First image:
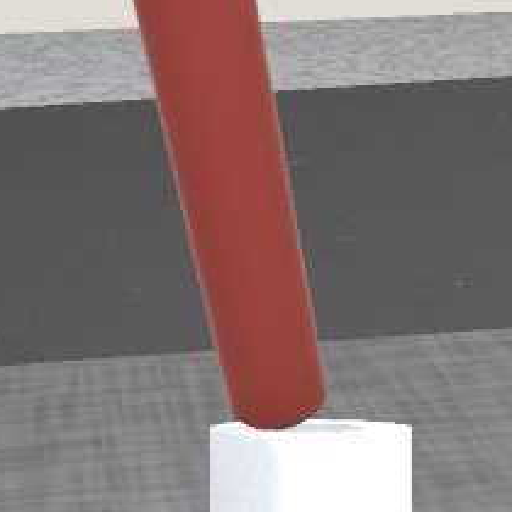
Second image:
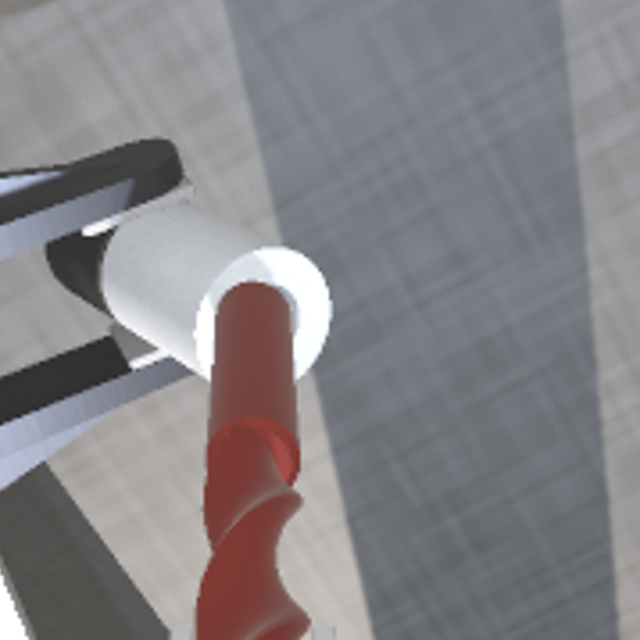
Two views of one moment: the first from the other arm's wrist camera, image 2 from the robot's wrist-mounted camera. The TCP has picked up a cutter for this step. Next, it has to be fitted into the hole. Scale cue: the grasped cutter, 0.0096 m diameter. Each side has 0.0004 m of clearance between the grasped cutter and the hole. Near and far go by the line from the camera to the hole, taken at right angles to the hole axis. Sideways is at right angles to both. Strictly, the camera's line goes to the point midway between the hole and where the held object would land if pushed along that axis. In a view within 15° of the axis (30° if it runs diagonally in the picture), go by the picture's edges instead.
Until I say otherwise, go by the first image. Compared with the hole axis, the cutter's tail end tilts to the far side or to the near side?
near side
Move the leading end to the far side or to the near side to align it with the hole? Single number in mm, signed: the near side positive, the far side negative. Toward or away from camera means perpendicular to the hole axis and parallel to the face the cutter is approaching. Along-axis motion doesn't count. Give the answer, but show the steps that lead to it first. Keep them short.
The first image: leading end at (280, 408), hole at (310, 427)
The second image: leading end at (253, 315), hole at (264, 323)
Let g be the gap along the axis, d the offset away from the first image's camera, and s the offset to the right in the first image
s ≈ -3.0 mm
In the first image it looks 1.9 mm out along the axis: 1.0 g + 0.08 d = 1.9
In the second image it looks -0.2 mm across the axis (down is positive): -0.79 d + 0.61 s = -0.2
Solving: g = 2.1 mm, d = -2.1 mm
=> -2.1
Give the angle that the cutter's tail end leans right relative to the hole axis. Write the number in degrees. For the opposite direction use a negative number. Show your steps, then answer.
Leading end at (280, 408)
30 mm back along its center line: (216, 105)
If it were straight, that would be at (279, 91)
The difference has a component of 56.1 px left
At about 11.28 px/mm, that's 56.1 / 11.28 = 5.0 mm
Its tail end leans asin(5.0 / 30) = 10° that way, so its leading end points right
=> -10
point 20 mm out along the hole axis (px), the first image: (310, 222)
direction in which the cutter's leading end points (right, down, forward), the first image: [0.16, 0.80, 0.57]
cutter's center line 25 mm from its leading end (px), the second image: (253, 383)
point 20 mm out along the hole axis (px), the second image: (348, 370)
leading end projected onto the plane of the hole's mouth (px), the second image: (245, 310)
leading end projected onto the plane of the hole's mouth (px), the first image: (280, 429)
